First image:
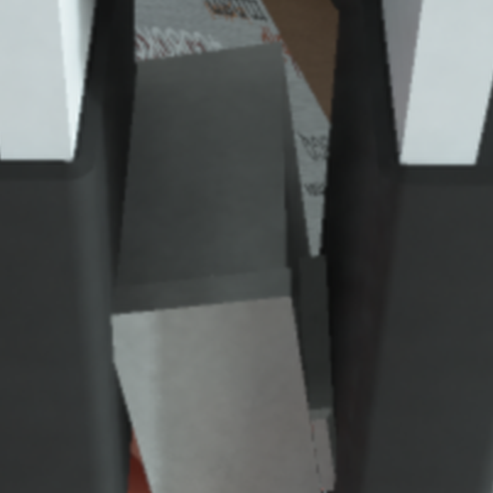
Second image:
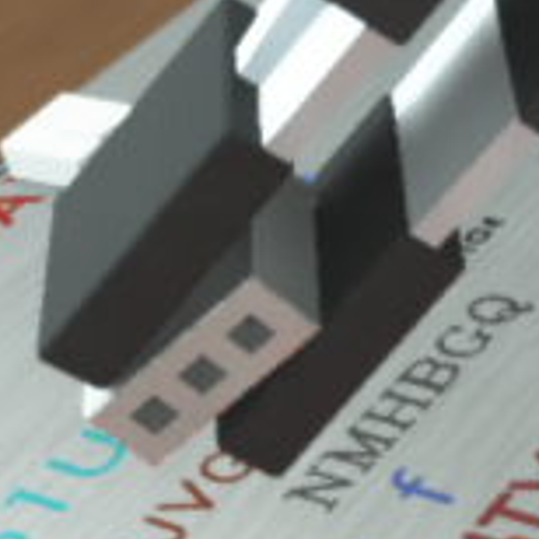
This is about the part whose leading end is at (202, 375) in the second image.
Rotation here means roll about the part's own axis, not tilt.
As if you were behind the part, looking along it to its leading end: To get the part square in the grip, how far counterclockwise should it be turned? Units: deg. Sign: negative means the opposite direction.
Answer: -9
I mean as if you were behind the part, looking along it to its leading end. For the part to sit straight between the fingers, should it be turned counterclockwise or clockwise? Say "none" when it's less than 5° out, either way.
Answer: Clockwise
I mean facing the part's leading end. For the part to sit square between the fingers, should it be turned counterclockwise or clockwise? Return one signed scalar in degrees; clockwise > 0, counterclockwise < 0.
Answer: -9
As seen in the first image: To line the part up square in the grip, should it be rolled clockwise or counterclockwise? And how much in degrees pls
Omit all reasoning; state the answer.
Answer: Clockwise, 9°
